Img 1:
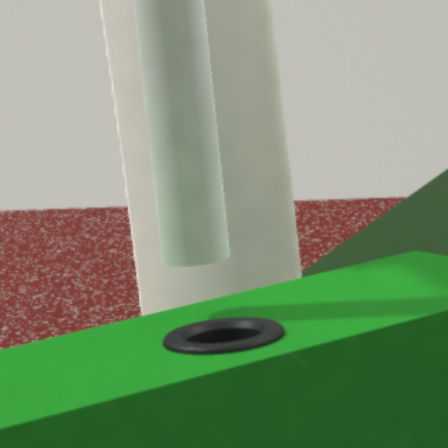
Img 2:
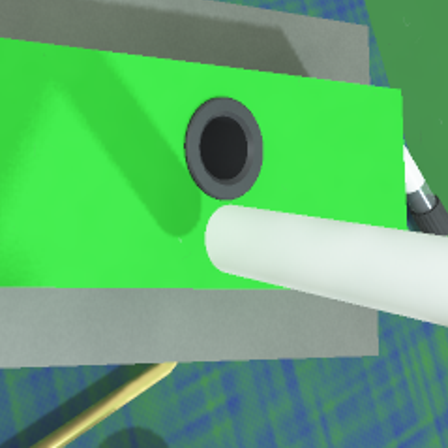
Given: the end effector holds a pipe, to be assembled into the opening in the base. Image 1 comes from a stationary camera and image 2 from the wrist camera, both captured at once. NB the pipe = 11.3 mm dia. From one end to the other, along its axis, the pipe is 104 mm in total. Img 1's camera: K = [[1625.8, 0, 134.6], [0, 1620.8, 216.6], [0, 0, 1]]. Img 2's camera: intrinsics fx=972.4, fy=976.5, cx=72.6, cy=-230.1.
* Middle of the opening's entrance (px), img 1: (223, 331)
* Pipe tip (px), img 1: (196, 258)
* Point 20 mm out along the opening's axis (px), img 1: (210, 207)
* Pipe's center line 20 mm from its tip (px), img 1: (183, 140)
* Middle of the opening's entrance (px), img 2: (227, 147)
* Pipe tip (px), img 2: (230, 238)
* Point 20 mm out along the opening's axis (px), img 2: (294, 152)
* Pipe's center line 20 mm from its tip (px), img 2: (304, 253)
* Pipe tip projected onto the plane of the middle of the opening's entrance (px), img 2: (201, 232)
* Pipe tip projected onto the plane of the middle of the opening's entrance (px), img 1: (201, 310)
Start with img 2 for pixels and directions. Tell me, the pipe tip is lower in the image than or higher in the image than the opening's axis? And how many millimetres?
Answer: 15.7 mm lower
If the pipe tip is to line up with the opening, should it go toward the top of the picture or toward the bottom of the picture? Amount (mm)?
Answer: 15.7 mm up
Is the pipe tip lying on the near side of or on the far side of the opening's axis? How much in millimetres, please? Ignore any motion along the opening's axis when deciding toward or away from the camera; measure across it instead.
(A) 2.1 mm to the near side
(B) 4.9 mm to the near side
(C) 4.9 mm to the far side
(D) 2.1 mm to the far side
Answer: B
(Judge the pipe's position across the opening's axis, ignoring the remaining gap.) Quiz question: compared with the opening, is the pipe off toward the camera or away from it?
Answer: Toward it
